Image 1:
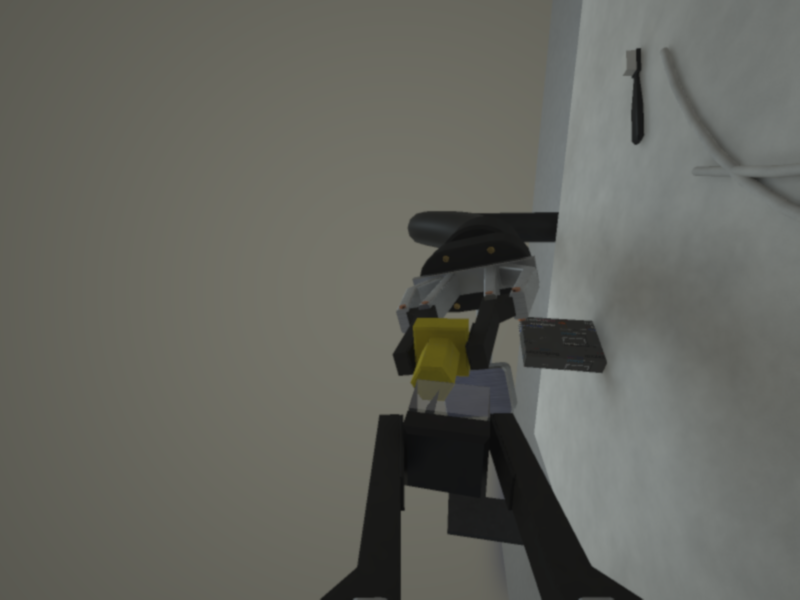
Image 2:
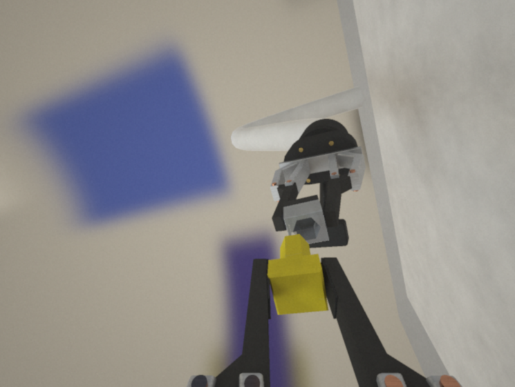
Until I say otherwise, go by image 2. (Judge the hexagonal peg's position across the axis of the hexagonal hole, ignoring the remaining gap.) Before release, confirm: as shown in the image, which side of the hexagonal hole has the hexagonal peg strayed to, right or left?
Left
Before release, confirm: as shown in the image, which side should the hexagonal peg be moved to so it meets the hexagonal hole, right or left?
Right
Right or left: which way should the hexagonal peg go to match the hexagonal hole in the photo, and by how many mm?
Right, 8.8 mm
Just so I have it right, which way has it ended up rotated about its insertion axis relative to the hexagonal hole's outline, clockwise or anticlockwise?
Clockwise
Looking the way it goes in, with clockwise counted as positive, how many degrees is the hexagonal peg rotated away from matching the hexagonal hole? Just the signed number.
+4
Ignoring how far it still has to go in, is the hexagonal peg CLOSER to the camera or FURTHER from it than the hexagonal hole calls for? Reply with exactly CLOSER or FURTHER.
FURTHER
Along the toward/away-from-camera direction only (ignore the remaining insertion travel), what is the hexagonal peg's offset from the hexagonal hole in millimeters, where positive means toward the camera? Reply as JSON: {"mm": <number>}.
{"mm": -2.7}
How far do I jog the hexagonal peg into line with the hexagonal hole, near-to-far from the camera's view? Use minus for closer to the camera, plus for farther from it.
-2.7 mm
